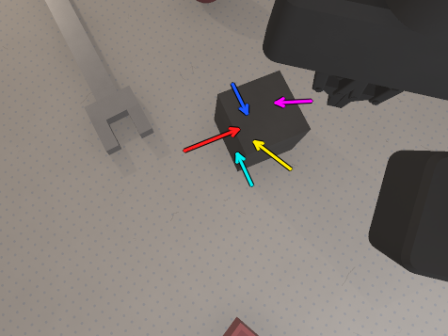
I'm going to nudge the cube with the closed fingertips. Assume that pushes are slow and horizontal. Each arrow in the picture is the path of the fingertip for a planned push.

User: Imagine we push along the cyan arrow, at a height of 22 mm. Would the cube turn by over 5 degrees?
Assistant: Yes
